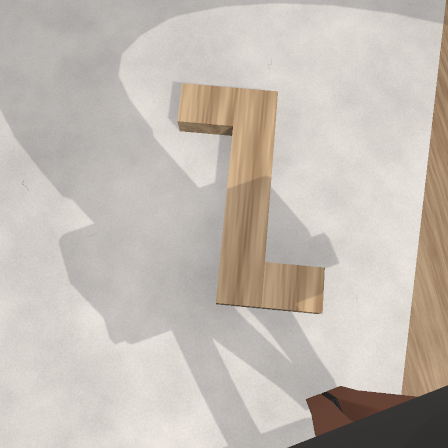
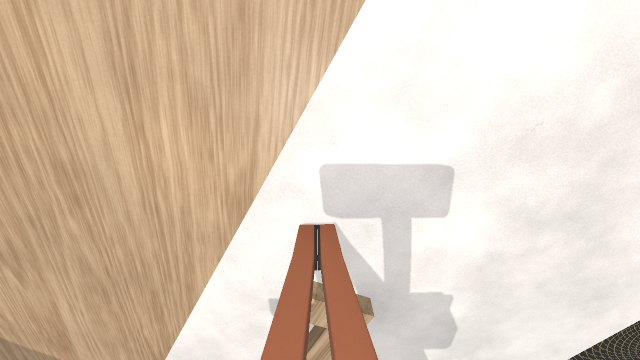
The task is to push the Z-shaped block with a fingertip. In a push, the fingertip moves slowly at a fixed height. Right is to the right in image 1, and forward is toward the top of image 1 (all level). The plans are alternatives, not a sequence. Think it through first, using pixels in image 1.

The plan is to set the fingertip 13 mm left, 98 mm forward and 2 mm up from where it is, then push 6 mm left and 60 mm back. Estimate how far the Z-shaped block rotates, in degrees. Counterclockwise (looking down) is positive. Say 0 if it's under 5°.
Center of mass: [247, 195]
Path: [294, 201] to [286, 320]
Looking along the push, its line passes 24 mm left of the center of mass.
Pushing on the left turns it clockwise.
Answer: -9

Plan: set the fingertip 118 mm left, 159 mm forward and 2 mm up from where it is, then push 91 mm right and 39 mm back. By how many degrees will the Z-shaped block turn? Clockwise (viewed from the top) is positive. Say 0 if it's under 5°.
Center of mass: [247, 195]
Path: [98, 95] to [266, 162]
Looking along the push, its line passes 21 mm left of the center of mass.
Pushing on the left turns it clockwise.
Answer: 21

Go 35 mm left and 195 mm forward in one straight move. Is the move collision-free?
Path of the gripper's tip: [327, 401] to [248, 37]
Height above the table: 5 mm to 5 mm
After 36 mm, a finger hits the Z-shaped block at [322, 312].
Answer: No.

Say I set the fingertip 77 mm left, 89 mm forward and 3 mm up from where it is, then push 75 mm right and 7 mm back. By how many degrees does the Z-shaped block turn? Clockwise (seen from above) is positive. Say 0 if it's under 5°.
Center of mass: [247, 195]
Path: [169, 219] to [316, 233]
Looking along the push, its line passes 17 mm right of the center of mass.
Pushing on the right turns it counterclockwise.
Answer: -43

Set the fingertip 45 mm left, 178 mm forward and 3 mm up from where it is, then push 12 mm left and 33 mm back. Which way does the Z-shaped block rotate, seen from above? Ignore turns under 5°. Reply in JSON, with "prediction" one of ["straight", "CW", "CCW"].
Center of mass: [247, 195]
Path: [232, 62] to [210, 117]
Looking along the push, its line passes 33 mm right of the center of mass.
Pushing on the right turns it counterclockwise.
Answer: {"prediction": "CCW"}

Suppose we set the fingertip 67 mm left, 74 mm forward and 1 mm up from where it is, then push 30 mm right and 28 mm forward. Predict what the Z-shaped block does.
Center of mass: [247, 195]
Path: [189, 249] to [247, 195]
The line of the push goes through the center of mass.
The fingertip meets that side 49° from head-on, so it slides along it, and the force ends up right of the center of mass.
That turns it counterclockwise.
Answer: It slides, and turns counterclockwise by about 20° (seen from above).
